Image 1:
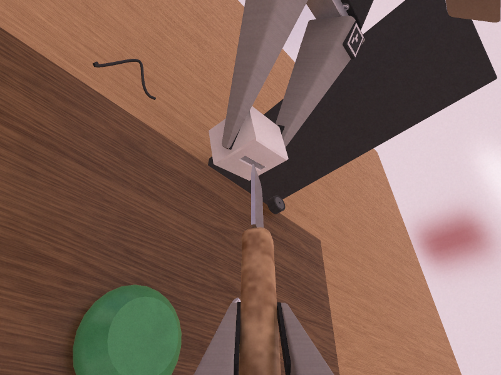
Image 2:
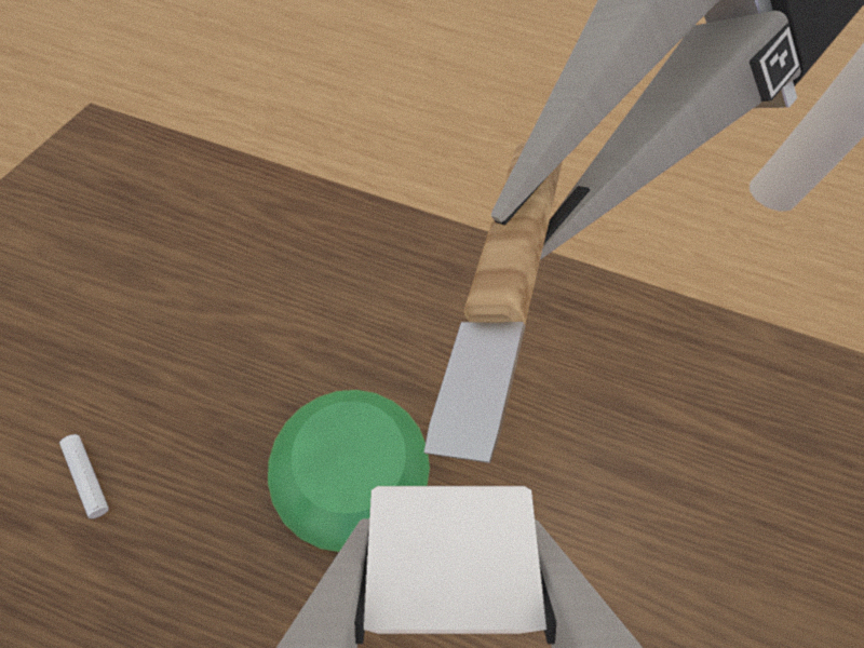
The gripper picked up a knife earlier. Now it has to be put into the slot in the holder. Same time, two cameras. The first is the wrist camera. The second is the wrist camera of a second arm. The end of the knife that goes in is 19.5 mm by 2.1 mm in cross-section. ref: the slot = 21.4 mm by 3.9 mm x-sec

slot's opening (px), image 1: (253, 163)
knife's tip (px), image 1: (256, 174)
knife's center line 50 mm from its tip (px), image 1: (258, 250)
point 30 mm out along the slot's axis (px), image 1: (263, 207)
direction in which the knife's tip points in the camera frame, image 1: [0.01, -0.75, 0.66]
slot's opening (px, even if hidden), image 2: (441, 503)
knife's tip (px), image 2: (456, 457)
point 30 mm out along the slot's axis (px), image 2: (439, 391)
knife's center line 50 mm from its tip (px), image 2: (498, 301)
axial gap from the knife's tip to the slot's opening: 10.5 mm
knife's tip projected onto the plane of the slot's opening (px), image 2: (457, 500)
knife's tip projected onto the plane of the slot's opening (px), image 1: (253, 159)
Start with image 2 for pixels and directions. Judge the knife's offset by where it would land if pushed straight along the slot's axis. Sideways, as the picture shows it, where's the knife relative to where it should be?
Too far right
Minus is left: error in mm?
3.9 mm
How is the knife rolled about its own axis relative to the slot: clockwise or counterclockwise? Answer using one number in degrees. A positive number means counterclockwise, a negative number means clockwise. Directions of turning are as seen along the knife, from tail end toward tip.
-25
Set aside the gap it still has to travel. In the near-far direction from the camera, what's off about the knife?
It's too near the camera.
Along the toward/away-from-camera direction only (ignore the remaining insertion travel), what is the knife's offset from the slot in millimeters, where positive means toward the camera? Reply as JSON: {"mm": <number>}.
{"mm": 2.8}
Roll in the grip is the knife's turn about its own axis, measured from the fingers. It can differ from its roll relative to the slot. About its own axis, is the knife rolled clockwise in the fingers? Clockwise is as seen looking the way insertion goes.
no
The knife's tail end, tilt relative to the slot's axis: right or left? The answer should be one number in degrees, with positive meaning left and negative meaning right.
-17
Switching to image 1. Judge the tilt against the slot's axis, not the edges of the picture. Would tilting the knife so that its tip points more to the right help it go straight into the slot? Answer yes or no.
no
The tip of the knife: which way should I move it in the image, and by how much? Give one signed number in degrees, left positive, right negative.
8°
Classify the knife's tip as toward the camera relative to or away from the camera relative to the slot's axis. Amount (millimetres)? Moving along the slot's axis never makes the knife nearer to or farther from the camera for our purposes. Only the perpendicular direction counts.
toward, 4.8 mm
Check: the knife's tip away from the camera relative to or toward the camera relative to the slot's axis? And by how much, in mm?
toward, 4.8 mm
